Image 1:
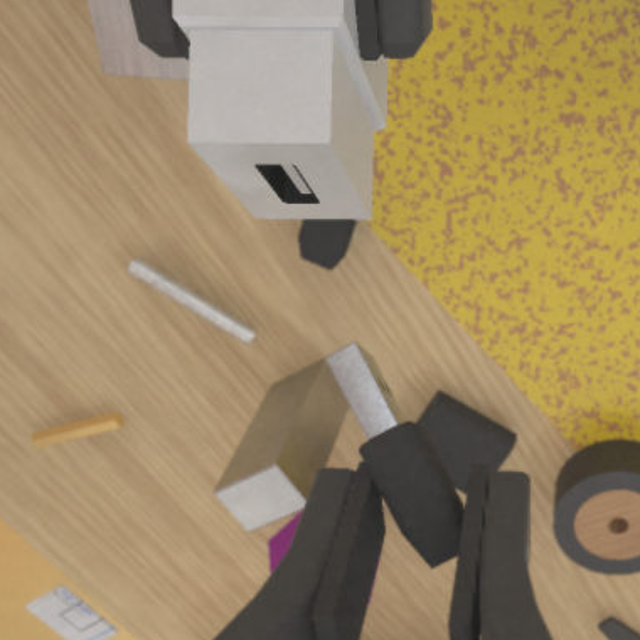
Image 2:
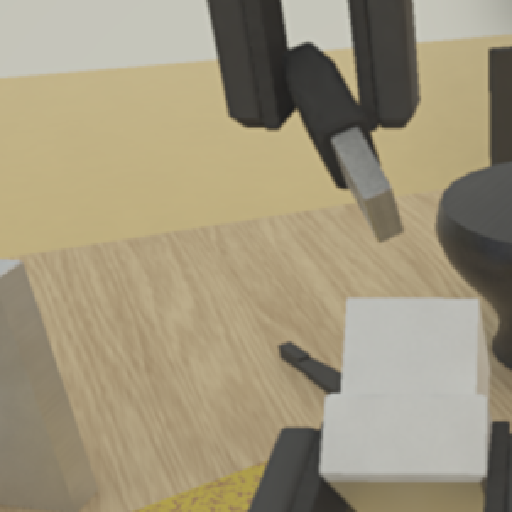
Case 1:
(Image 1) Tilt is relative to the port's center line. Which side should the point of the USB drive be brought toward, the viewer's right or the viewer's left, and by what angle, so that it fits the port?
The viewer's right, 28°
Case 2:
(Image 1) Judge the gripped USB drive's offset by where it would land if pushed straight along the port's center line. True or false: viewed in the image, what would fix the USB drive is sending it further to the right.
False
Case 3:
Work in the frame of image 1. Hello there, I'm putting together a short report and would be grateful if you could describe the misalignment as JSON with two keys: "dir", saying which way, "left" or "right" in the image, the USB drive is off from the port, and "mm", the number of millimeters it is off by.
{"dir": "right", "mm": 8}
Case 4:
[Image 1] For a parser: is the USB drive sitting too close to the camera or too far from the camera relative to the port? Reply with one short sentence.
It is too far from the camera.
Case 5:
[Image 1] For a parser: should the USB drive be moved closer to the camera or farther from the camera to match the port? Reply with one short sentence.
It should be moved closer to the camera.
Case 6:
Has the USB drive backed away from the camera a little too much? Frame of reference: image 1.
Yes
